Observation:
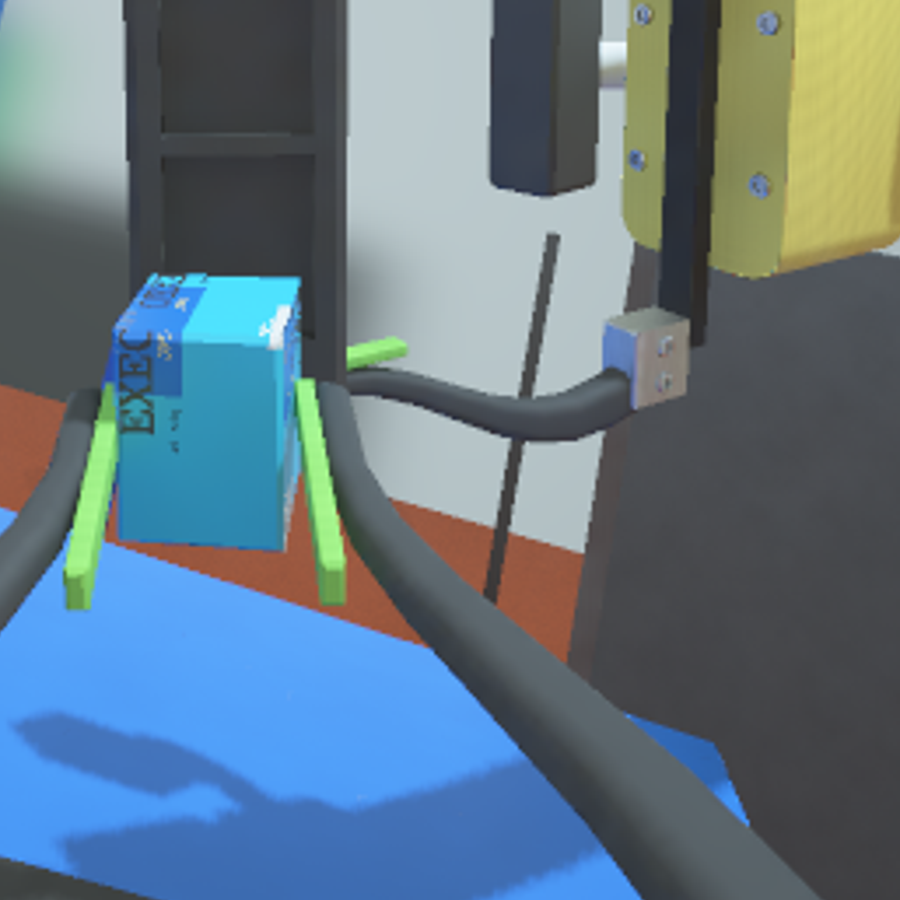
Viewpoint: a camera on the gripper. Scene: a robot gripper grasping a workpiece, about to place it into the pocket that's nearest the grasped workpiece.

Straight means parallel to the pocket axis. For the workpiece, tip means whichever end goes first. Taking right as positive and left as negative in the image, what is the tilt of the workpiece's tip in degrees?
9°
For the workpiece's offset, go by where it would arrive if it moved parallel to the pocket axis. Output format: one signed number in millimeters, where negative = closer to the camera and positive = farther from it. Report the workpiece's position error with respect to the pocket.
8.4
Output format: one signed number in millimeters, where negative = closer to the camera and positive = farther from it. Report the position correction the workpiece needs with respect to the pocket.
-8.4
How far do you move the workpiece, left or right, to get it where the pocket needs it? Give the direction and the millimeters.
2.2 mm right
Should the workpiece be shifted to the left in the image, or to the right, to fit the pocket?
It should be shifted to the right.
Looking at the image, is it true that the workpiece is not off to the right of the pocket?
Yes
